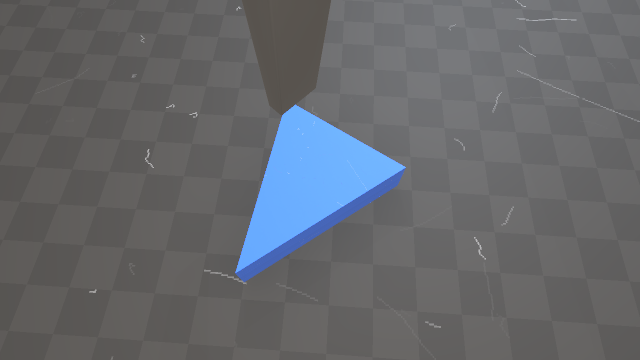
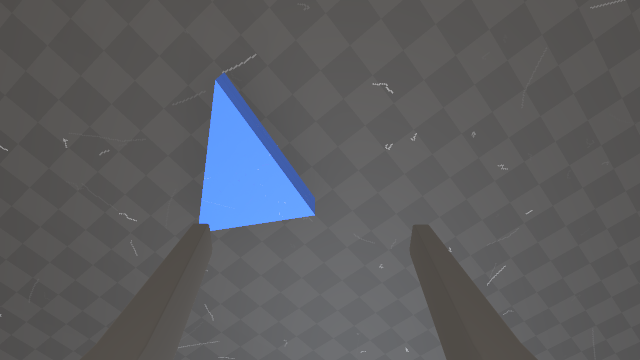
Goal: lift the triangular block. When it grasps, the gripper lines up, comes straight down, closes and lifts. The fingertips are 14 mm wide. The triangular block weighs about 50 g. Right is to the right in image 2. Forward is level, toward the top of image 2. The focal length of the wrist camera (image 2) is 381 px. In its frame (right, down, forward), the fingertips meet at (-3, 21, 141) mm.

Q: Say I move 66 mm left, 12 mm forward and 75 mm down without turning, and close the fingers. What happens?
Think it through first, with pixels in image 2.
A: Open fingertips: (116, 138) and (257, 139)
Their height above the table: 11 mm
Way in: a finger hits the triangular block at (256, 135).
Answer: A finger hits the triangular block on the way in.

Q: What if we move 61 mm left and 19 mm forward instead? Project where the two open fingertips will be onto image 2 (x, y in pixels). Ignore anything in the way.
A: (26, 193) and (242, 194)

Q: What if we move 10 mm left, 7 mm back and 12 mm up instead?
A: (177, 272) and (389, 273)
